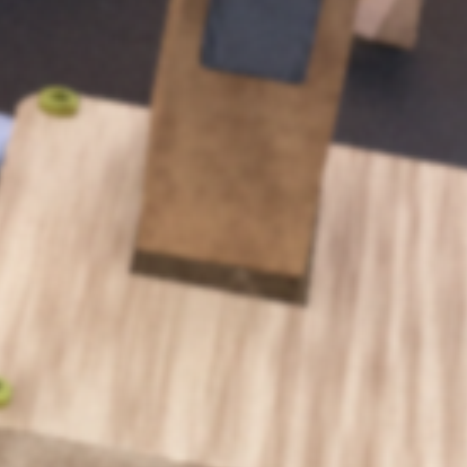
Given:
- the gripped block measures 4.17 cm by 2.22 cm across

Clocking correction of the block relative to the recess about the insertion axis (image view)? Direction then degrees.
CW 2 deg
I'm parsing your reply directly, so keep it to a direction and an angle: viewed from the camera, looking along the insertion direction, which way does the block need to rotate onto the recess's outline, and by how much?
clockwise 2°
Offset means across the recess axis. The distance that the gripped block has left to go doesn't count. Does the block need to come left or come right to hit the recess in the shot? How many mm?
Right, 1.4 mm
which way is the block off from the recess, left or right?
left
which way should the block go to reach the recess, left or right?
right
